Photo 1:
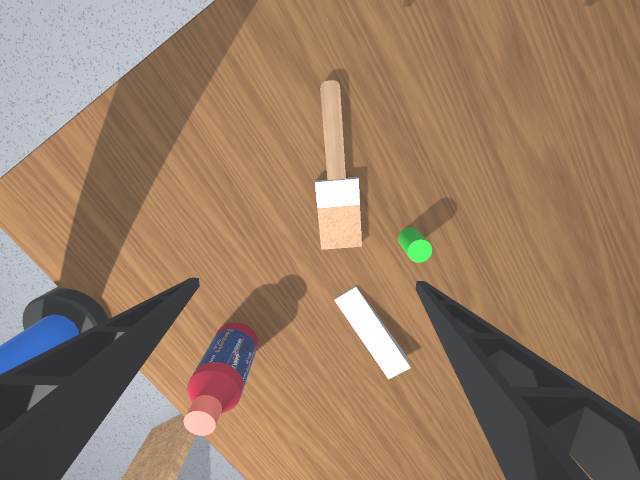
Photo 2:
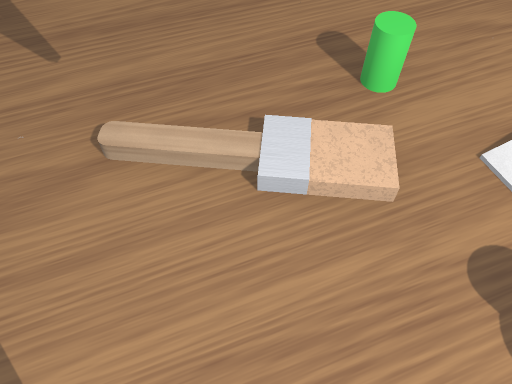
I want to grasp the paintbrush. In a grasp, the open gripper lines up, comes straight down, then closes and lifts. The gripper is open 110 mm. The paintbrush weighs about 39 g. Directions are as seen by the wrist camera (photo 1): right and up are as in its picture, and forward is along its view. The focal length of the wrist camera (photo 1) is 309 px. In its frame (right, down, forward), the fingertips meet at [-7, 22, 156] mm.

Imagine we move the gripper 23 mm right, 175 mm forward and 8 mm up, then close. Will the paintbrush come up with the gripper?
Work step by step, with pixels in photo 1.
Open fingertips: [283, 252] and [386, 253]
Their height above the table: 8 mm
Way in: clear.
Between the pads: nothing. They close 3 mm to the side of it.
Answer: No

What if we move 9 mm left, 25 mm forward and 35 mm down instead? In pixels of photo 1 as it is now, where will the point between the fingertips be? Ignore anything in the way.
[293, 337]

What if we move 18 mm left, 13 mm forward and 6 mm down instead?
[274, 291]

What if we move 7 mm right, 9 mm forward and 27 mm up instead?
[319, 231]

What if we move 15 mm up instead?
[306, 253]

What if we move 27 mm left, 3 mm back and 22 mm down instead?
[252, 328]

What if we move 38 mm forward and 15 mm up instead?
[309, 251]

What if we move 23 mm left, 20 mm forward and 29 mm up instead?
[267, 228]

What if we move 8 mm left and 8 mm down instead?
[290, 299]
